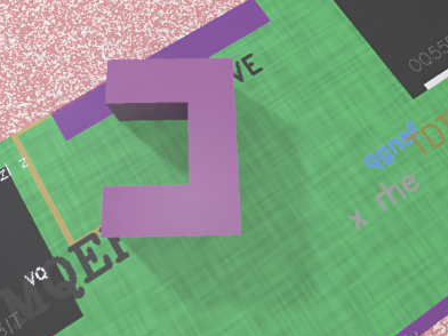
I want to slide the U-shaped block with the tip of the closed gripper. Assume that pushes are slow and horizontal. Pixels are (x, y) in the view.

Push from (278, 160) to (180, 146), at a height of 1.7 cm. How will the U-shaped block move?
It slides along with almost no turn.
